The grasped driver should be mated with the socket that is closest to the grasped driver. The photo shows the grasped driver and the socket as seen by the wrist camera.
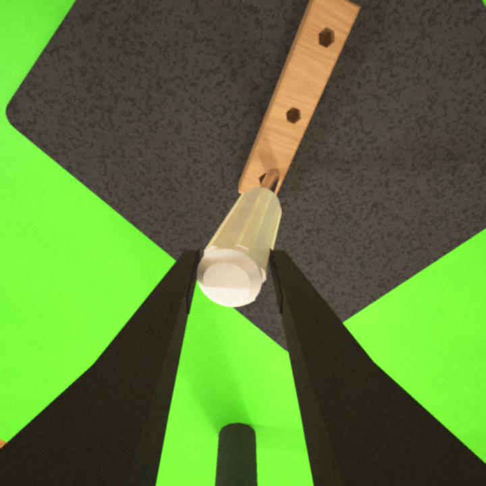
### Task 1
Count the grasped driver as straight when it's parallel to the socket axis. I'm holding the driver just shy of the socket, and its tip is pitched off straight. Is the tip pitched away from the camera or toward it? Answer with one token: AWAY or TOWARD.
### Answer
AWAY
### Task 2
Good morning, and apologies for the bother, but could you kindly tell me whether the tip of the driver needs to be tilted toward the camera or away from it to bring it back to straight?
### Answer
Toward
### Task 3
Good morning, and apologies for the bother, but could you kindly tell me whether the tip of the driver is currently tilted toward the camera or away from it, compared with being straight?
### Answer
Away
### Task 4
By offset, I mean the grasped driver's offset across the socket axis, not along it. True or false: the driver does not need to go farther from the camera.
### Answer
False
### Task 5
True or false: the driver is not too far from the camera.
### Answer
True
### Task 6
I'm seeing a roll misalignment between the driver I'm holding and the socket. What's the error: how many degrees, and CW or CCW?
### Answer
20° CCW
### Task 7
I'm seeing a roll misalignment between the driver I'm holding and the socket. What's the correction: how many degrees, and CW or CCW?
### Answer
20° CW
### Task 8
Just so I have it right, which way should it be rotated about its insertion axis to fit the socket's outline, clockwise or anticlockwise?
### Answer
Clockwise
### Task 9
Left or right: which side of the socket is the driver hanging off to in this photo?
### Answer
right
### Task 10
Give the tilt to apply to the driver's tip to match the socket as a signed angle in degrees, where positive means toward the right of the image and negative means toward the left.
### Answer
-9°
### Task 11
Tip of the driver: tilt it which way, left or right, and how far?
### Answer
9° to the left
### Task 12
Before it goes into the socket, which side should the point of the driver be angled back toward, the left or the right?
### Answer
It should be angled back toward the left.
